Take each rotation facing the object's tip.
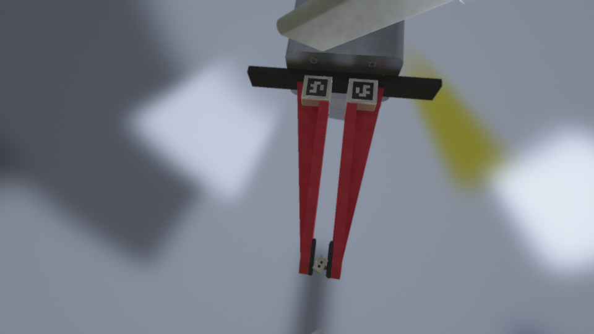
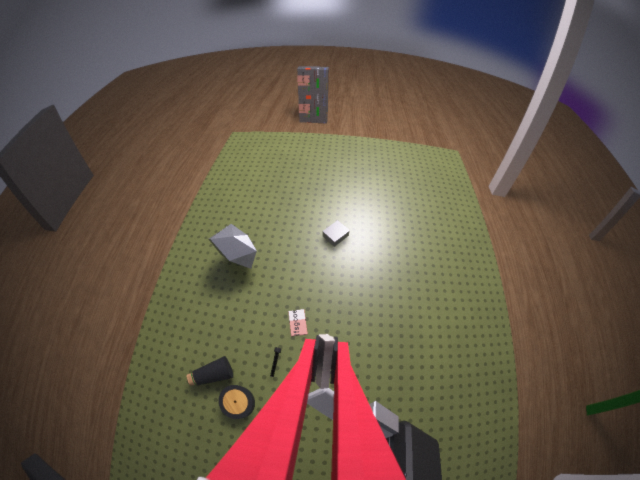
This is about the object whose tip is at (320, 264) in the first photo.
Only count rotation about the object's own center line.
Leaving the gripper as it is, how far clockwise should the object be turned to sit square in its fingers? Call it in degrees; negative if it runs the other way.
-26

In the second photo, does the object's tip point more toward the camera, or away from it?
away
